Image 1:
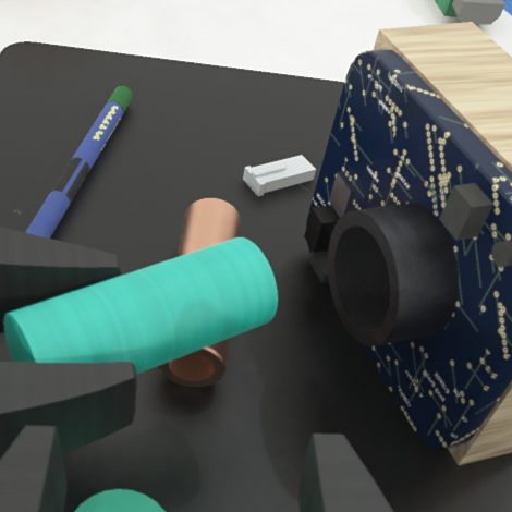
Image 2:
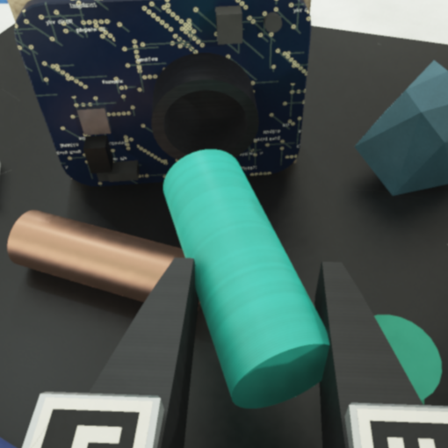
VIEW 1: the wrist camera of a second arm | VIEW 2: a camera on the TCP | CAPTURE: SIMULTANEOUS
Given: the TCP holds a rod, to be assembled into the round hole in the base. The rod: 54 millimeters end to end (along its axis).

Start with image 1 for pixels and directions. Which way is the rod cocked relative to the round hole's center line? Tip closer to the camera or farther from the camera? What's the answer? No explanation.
Farther
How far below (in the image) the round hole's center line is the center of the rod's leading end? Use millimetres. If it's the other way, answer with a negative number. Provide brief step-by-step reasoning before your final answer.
Tip at (249, 281), round hole at (360, 279)
Gap along the axis ≈ 27.9 mm
Pushed straight in, it lands at (361, 263)
Its miss has a component of 15.5 px up in the image
Scale that way ≈ 4.28 px/mm
Offset = 15.5 / 4.28 = 3.6 mm
=> -3.6
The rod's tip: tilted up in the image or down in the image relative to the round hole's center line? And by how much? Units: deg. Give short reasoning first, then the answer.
Tip at (249, 281)
50 mm back along its center line: (42, 356)
If it were straight, that would be at (25, 317)
The difference has a component of 40.4 px down in the image
At about 4.95 px/mm, that's 40.4 / 4.95 = 8.2 mm
Its tail end leans asin(8.2 / 50) = 9° that way, so its tip points up in the image
=> 9° up
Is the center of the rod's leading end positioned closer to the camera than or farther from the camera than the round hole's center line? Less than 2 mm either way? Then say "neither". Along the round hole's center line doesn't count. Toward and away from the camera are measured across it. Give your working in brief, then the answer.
Image 1: tip at (249, 281), round hole at (360, 279)
Image 2: tip at (203, 181), round hole at (205, 125)
Let g be the gap along the axis, d the offset away from image 1's camera, and s the offset downward in image 1
s ≈ -3.6 mm
In image 1 it looks 23.6 mm out along the axis: 0.88 g + 0.48 d + 0.01 s = 23.6
In image 2 it looks -1.7 mm across the axis (right is positive): -0.66 d + 0.75 s = -1.7
Solving: g = 27.7 mm, d = -1.5 mm
=> neither
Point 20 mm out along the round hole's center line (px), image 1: (281, 292)
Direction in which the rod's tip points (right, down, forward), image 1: [0.86, -0.31, 0.40]
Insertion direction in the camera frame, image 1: [0.96, -0.16, 0.24]
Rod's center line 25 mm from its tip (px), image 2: (234, 255)
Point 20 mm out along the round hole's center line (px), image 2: (208, 170)
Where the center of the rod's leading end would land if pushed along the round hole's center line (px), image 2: (199, 116)
